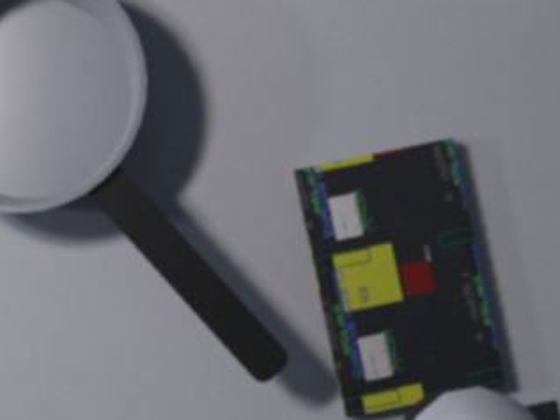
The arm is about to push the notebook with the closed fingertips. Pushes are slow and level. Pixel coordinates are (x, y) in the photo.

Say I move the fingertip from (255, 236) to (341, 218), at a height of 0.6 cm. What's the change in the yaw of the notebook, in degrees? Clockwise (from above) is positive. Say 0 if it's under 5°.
13
